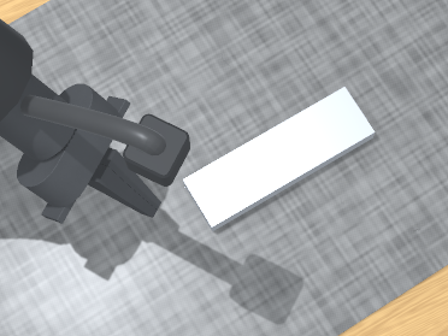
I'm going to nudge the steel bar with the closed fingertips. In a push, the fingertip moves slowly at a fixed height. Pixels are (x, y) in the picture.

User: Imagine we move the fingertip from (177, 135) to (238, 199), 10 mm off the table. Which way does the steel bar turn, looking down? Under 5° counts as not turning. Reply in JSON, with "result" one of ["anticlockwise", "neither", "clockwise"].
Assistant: {"result": "anticlockwise"}
